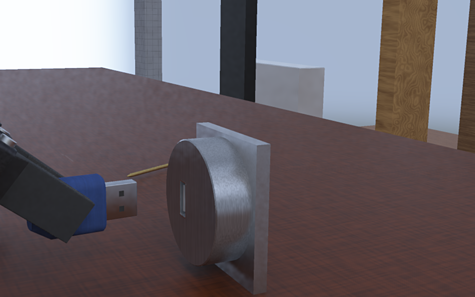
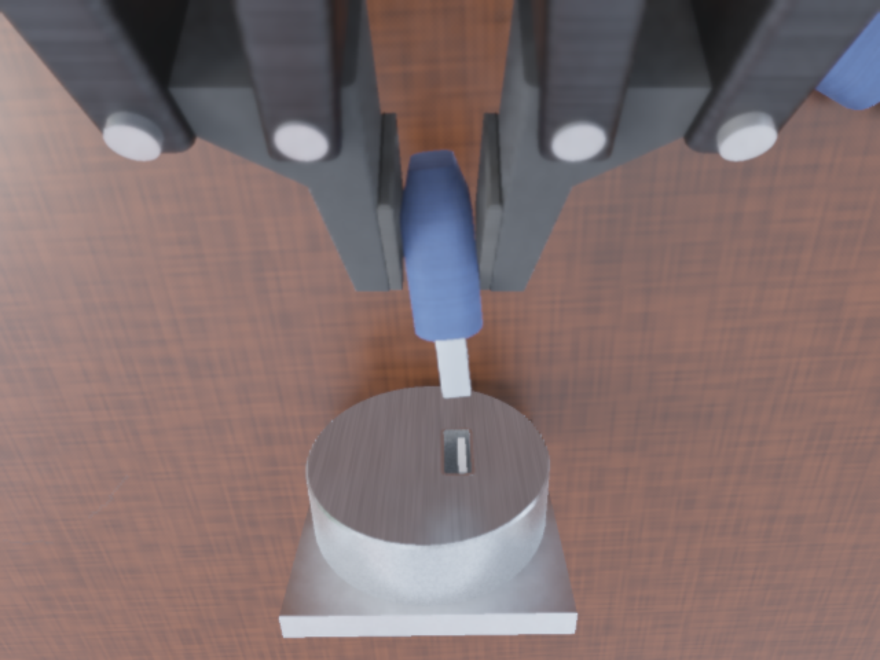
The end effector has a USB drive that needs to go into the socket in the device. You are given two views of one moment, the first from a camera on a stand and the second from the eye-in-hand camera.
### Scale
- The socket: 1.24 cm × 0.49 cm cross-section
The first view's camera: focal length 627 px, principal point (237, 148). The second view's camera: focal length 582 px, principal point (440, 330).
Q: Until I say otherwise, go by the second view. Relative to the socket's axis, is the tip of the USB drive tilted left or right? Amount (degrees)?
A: Right, 5.2°

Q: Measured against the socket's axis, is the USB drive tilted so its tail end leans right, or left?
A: Left

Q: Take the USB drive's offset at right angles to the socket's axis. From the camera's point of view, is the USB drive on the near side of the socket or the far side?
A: The near side.

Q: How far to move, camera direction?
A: 2.8 mm away from the camera.
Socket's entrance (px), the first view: (182, 199)
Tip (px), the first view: (134, 197)
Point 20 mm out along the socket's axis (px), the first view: (128, 205)
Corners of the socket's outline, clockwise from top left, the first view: (180, 180), (185, 184), (185, 217), (180, 214)
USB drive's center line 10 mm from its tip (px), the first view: (106, 201)
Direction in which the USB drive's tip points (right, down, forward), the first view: [0.84, -0.09, 0.53]
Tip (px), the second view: (456, 377)
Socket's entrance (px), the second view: (457, 450)
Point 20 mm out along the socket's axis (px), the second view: (456, 357)
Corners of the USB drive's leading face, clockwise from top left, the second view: (442, 359), (468, 357), (471, 396), (442, 399)
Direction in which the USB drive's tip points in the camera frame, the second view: [0.11, 0.88, 0.47]
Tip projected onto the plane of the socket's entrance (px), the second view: (456, 460)
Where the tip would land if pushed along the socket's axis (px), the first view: (182, 191)
